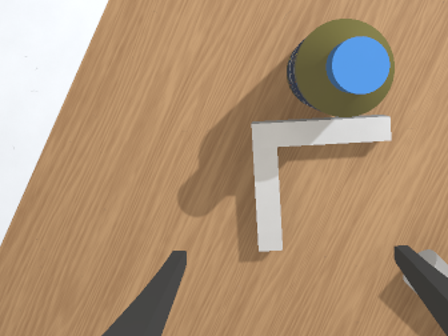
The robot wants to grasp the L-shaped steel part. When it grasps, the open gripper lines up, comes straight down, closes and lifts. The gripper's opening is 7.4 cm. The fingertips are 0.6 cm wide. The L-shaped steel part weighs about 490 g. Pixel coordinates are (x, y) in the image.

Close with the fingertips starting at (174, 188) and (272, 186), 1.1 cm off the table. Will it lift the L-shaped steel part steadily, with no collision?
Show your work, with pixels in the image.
Way in: a finger hits the L-shaped steel part at (277, 185).
Answer: No.
